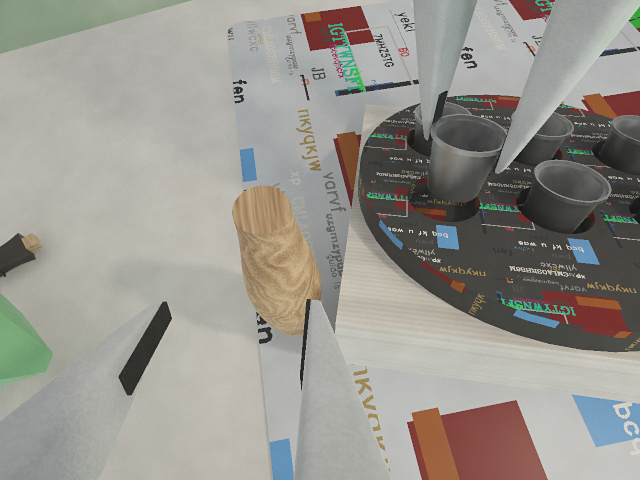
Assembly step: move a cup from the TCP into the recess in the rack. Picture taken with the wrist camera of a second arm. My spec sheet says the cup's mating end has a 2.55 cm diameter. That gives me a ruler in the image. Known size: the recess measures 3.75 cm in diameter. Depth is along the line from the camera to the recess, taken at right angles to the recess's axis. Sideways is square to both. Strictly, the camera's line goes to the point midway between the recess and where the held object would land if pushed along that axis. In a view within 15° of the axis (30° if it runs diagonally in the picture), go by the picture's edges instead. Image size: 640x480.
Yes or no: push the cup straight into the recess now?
Yes. It's lined up and straight, so guide it straight in.
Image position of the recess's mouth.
[443, 197]
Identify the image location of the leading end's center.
[452, 186]
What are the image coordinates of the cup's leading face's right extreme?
[478, 192]
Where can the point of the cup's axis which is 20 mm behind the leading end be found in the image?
[463, 151]
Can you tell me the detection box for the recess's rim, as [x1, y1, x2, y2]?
[407, 176, 480, 222]
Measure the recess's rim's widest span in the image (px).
74
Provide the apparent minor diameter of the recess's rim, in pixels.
43
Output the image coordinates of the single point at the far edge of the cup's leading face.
[456, 172]
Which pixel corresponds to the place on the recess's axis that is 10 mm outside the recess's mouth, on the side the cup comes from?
[448, 182]
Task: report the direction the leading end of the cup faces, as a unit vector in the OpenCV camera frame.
[-0.01, 0.68, 0.73]
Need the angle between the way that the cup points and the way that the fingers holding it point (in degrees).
0
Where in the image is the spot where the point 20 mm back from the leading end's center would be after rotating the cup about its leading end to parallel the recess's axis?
[463, 151]
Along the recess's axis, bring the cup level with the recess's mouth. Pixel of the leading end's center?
[447, 200]
